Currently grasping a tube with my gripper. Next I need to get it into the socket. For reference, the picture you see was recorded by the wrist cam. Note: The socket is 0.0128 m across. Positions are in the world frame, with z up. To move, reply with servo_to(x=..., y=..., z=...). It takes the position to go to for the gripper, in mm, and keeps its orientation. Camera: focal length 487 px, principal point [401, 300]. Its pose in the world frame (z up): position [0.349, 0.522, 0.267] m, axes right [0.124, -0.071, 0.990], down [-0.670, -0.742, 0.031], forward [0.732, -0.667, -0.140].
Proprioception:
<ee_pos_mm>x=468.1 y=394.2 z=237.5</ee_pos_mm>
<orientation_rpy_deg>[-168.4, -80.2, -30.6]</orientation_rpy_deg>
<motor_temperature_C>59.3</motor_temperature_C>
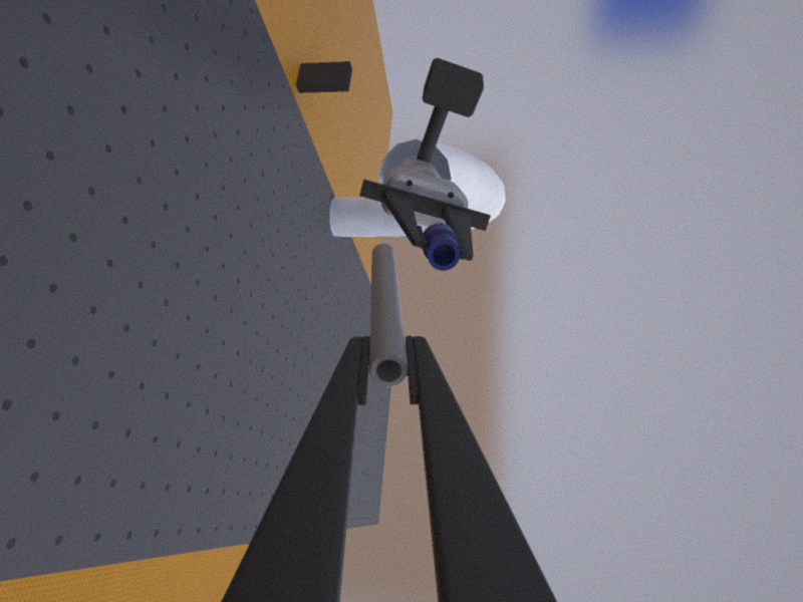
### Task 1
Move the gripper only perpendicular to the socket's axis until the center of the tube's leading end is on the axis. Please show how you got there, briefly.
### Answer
Now at x=468.1 y=394.2 z=237.5
Move by x=5.0 y=-3.7 z=32.9
x: 468.1 + 5.0 = 473.1
y: 394.2 - 3.7 = 390.5
z: 237.5 + 32.9 = 270.4
So: servo_to(x=473.1, y=390.5, z=270.4)
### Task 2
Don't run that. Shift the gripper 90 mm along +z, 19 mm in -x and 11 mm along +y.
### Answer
servo_to(x=449.1, y=405.2, z=327.5)
